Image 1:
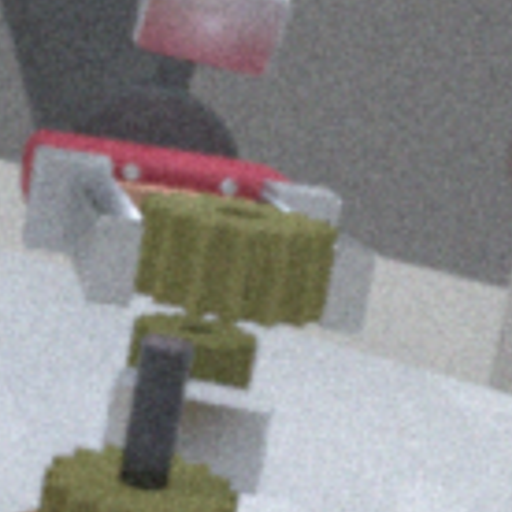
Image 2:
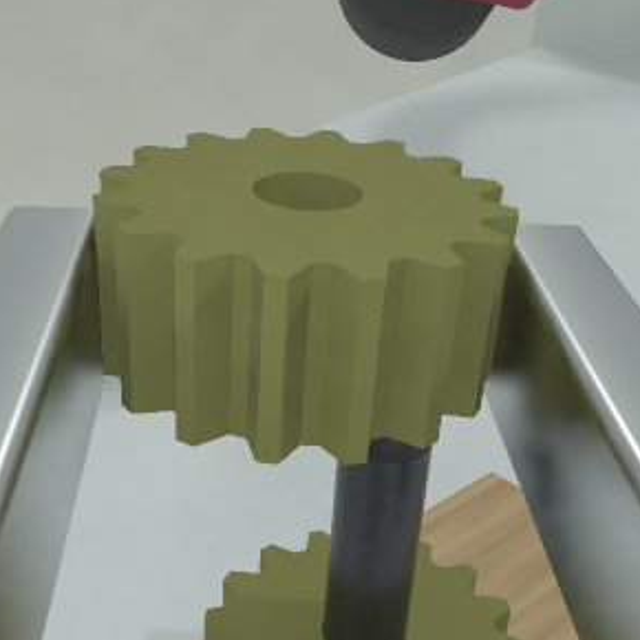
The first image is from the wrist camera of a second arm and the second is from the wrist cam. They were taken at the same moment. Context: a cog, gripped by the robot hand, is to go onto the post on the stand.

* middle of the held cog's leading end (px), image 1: x=226, y=299
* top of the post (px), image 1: x=168, y=342
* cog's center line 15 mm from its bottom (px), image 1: x=236, y=245
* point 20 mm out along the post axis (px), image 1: x=181, y=270
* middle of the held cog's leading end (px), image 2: x=297, y=354
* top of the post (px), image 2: x=386, y=435
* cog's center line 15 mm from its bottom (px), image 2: x=303, y=254
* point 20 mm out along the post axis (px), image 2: x=399, y=314
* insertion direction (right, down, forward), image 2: [-0.06, 0.86, 0.50]
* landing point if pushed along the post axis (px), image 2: x=293, y=435
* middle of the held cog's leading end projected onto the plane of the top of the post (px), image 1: x=217, y=347
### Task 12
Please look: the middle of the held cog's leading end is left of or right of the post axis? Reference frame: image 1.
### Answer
right
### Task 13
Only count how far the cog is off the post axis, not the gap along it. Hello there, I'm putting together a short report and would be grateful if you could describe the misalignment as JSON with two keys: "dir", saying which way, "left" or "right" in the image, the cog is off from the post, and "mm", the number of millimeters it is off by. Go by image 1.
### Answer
{"dir": "right", "mm": 13.3}
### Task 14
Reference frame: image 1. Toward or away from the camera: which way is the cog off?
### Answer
Away from the camera
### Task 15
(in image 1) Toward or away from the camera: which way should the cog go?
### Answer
Toward the camera
